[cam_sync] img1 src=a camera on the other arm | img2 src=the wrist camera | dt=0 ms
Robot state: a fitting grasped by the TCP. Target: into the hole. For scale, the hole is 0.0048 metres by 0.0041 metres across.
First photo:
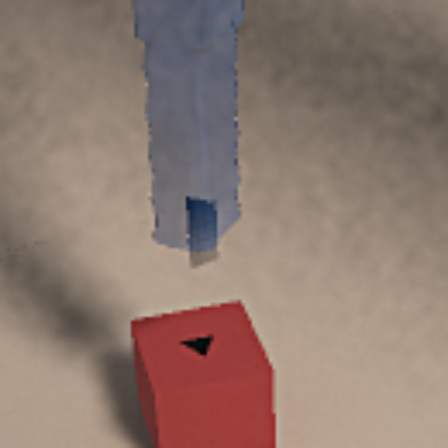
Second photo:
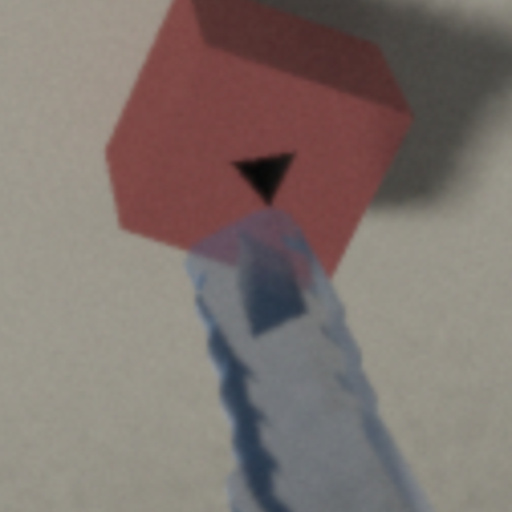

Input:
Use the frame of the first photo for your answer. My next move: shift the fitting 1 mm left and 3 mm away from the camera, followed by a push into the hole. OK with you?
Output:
No. Turn the fitting 40 degrees counterclockwise, as seen from its back end. Then make that move, and guide it straight in.
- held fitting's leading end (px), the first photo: (199, 260)
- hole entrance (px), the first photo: (199, 344)
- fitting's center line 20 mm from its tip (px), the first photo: (192, 108)
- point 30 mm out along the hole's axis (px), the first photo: (188, 134)
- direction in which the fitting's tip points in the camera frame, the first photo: [-0.05, 0.78, 0.62]
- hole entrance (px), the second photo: (265, 174)
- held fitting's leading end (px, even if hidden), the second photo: (255, 255)
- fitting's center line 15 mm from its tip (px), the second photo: (290, 369)
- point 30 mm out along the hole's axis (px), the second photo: (338, 387)
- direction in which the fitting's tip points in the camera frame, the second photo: [-0.02, -0.47, 0.88]
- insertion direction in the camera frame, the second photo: [-0.02, -0.47, 0.88]
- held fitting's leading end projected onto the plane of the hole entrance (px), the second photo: (225, 160)
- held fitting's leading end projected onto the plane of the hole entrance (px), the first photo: (204, 358)
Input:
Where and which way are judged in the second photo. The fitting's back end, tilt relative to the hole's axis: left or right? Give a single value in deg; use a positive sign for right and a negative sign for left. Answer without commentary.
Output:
0
